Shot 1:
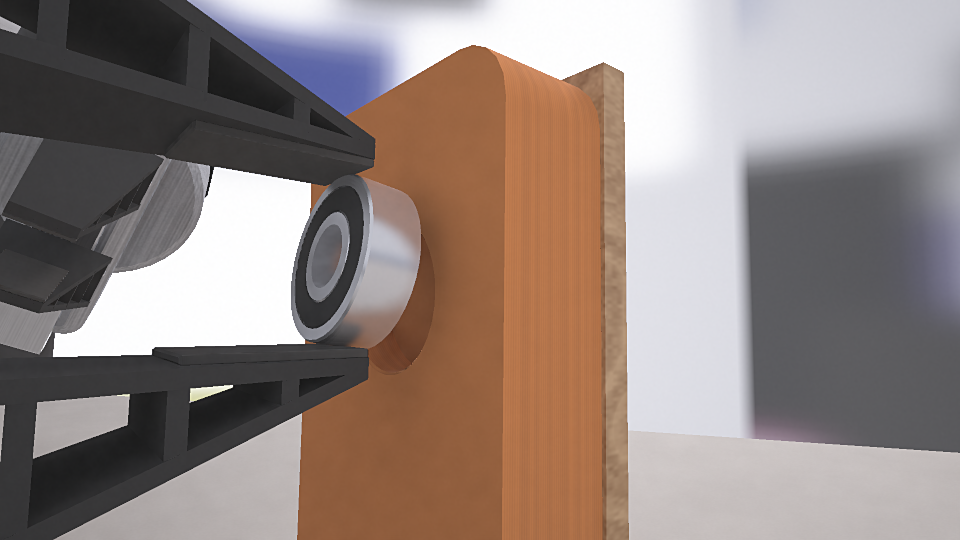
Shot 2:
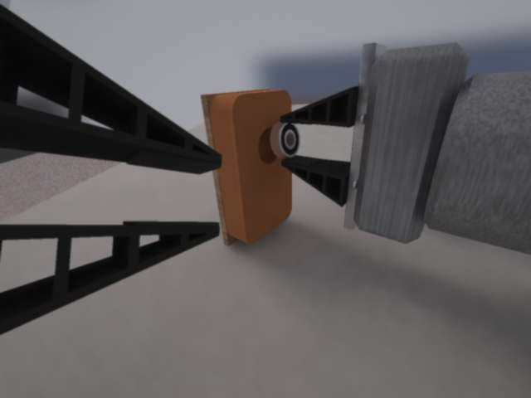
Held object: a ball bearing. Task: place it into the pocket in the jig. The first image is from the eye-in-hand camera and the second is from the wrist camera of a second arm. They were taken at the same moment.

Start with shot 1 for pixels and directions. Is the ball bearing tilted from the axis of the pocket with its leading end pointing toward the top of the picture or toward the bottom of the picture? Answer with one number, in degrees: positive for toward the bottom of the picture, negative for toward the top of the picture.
+9
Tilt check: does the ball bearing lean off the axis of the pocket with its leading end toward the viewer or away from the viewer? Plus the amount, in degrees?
Toward, 1°
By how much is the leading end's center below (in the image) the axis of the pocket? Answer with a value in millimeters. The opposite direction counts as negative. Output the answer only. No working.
-3.9
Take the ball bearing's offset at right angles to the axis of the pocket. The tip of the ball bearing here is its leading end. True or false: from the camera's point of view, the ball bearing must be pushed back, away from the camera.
True
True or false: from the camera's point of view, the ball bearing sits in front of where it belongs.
True
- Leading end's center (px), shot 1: [373, 268]
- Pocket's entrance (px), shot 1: [388, 294]
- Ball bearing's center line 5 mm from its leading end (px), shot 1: [342, 260]
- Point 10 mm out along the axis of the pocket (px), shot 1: [329, 292]
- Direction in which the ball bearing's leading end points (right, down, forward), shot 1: [0.76, 0.22, 0.61]
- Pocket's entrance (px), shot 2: [270, 146]
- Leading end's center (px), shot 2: [281, 140]
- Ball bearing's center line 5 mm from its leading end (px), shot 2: [287, 139]
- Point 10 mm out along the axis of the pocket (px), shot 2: [282, 147]
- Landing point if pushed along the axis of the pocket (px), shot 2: [274, 139]
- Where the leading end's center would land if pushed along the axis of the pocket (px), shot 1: [406, 270]
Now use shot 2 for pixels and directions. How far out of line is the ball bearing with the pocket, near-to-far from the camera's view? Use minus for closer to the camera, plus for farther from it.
+4.0 mm
